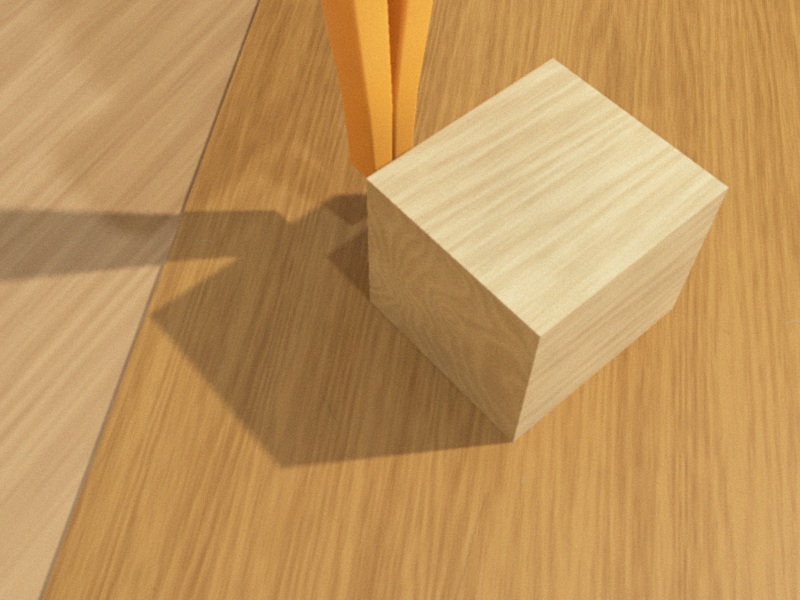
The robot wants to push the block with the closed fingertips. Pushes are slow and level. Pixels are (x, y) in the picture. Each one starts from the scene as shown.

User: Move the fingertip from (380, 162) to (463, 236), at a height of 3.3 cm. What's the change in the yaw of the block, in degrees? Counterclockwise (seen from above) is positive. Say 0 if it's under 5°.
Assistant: 7

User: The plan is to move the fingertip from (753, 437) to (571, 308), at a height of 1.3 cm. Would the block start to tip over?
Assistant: No.

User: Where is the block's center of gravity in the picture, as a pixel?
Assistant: (533, 249)

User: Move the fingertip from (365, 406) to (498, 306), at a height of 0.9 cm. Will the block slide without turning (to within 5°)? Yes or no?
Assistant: Yes

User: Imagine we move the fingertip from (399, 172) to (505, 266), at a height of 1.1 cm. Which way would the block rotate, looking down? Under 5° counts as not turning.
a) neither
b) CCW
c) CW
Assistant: a

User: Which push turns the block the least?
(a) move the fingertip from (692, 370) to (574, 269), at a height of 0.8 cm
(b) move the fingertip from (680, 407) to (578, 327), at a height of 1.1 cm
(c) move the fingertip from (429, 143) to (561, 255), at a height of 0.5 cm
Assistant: (b)

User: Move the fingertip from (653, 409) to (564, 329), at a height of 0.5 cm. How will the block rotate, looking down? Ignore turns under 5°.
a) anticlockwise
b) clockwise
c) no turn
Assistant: c

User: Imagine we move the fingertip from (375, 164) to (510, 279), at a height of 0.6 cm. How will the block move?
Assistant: It slides along with almost no turn.

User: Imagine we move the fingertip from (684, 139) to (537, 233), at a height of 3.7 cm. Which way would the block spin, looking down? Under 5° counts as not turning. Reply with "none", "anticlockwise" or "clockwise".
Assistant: none
